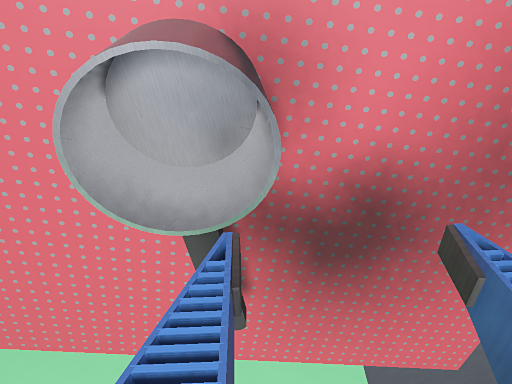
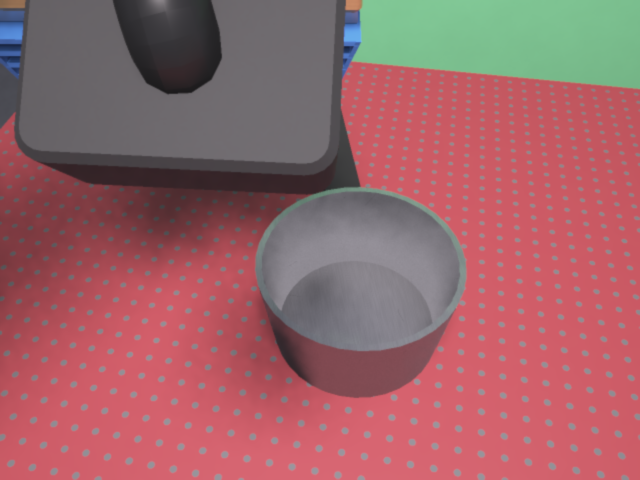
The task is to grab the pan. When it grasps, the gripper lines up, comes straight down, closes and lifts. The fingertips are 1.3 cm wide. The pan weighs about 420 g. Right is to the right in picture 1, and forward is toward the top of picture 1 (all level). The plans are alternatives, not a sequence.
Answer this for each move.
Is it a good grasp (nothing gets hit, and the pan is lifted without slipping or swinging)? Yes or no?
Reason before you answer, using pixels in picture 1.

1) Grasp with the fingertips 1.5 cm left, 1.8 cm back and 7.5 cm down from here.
Open fingertips: (211, 164) and (344, 159)
Their height above the table: 6.8 cm
Way in: clear.
Between the pads: nothing. They close 0.7 cm short of it.
Answer: No

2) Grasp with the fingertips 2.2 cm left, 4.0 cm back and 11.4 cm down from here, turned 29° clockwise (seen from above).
Open fingertips: (209, 136) and (306, 177)
Their height above the table: 2.9 cm
Way in: clear.
The fingers overlap it by 3.2 cm from their tips.
Width at the pads: 0.6 cm
Once gripped, the pads press on it about 5° from head-on.
Weight: about 420 g
Center of mass: (181, 132), 4.9 cm horizontally from the middle of where it's gripped
The pads can hold that.
Answer: Yes

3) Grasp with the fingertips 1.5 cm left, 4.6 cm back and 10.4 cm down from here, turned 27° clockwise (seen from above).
Open fingertips: (221, 156) and (320, 194)
Their height above the table: 4.0 cm
Way in: clear.
The fingers overlap it by 2.1 cm from their tips.
Width at the pads: 0.6 cm
Once gripped, the pads press on it about 5° from head-on.
Weight: about 420 g
Center of mass: (181, 132), 4.9 cm horizontally from the middle of where it's gripped
The pads can hold that.
Answer: Yes
